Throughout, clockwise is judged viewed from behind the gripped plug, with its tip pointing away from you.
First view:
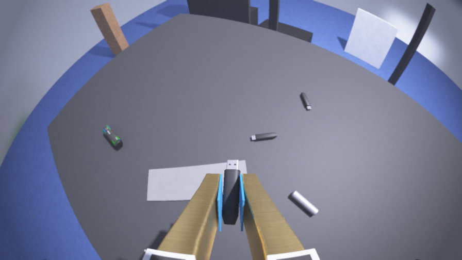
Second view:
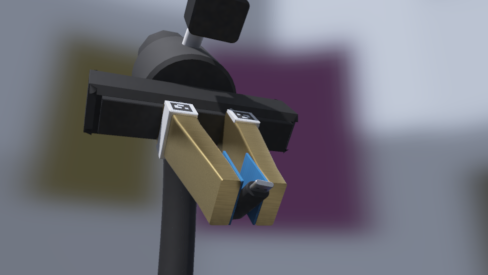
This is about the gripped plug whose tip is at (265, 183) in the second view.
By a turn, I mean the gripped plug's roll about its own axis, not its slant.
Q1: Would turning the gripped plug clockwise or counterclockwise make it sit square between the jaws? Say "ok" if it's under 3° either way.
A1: clockwise
